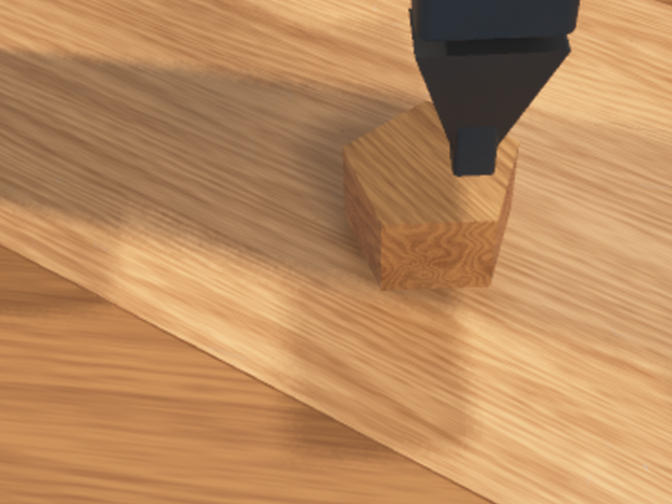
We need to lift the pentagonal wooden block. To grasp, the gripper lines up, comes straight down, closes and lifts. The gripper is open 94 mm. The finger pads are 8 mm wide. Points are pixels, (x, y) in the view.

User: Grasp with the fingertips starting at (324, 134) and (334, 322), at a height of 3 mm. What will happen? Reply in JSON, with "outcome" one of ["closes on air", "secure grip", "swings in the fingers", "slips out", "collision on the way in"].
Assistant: {"outcome": "slips out"}
